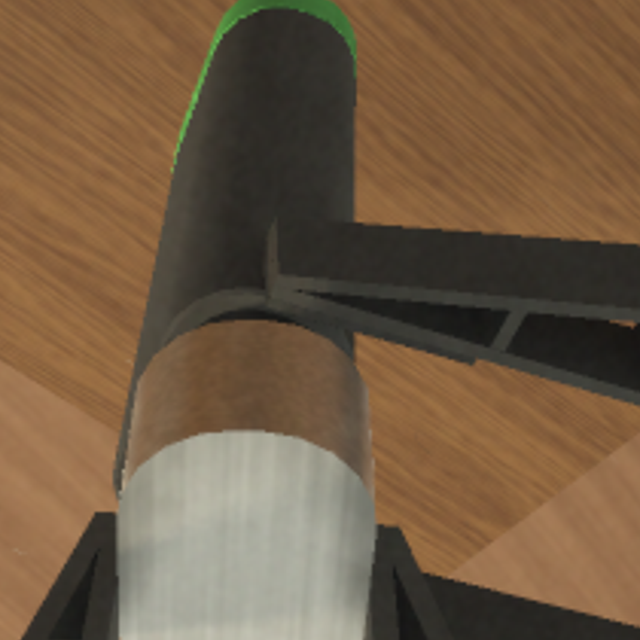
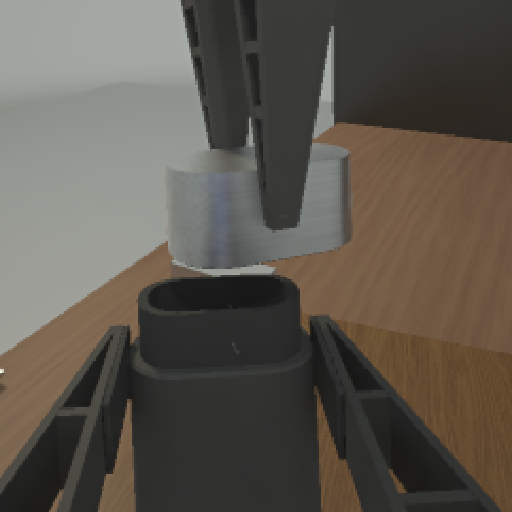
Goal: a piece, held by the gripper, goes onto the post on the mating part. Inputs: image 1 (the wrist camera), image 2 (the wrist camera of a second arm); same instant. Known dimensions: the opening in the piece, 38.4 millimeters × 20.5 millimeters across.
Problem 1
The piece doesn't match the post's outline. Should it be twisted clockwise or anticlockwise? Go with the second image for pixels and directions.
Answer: clockwise

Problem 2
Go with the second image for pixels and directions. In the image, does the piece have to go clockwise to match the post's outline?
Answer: Yes.

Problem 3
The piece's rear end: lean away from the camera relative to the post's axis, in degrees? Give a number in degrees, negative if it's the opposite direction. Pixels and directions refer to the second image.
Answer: -1

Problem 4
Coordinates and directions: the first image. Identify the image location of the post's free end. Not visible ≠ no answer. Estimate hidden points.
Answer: (222,487)

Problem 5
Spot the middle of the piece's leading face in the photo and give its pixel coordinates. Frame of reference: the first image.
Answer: (247,483)

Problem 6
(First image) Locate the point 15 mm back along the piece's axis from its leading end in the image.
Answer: (243,572)

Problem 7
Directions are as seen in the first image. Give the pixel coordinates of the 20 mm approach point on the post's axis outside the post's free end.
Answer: (210,597)

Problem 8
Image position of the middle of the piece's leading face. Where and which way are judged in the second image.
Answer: (261,239)

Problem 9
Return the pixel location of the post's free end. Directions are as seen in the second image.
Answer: (218,292)

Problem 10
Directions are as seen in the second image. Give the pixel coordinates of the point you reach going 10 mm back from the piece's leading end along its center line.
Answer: (259,196)

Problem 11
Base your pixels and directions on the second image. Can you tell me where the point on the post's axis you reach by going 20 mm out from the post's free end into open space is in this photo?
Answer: (214,205)

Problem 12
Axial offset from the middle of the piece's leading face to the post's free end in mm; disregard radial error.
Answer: 12 mm

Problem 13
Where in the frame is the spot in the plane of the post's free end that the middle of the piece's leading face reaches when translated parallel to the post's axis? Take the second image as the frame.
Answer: (263,290)

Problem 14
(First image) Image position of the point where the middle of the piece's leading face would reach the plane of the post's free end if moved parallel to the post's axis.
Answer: (252,423)

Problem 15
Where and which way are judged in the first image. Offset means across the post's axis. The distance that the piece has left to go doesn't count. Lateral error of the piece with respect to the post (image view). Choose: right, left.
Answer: Right
